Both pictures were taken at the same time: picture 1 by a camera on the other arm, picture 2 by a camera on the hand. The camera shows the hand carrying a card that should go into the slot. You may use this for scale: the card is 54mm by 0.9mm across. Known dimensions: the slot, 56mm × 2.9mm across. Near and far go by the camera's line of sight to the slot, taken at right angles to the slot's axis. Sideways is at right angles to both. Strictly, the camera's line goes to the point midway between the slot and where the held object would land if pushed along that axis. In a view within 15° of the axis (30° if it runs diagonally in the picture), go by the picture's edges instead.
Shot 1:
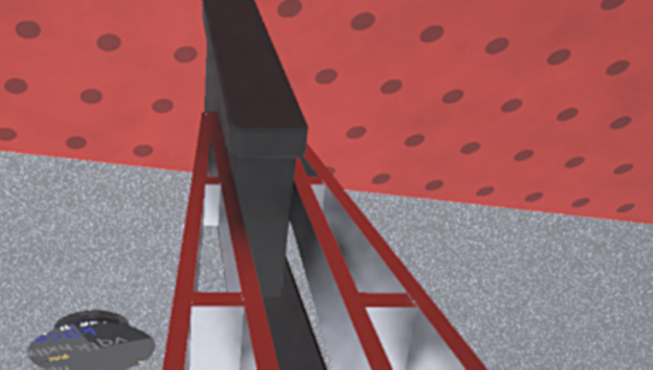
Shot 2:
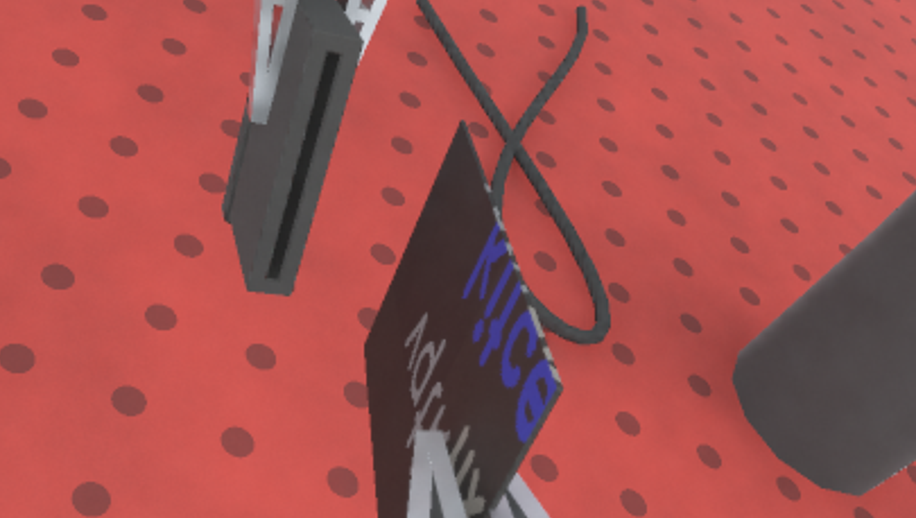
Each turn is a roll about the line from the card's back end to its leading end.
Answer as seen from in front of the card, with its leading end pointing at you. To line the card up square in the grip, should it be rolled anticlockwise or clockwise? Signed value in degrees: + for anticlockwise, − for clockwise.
-18
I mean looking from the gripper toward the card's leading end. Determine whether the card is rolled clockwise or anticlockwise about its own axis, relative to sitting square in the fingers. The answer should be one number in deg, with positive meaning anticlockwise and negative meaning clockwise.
-18
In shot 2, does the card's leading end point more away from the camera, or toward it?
away
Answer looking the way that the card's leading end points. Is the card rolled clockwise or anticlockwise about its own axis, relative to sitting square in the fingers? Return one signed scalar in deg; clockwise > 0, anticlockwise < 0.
18
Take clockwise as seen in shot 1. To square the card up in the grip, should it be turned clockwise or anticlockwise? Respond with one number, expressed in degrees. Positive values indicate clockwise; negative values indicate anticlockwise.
18
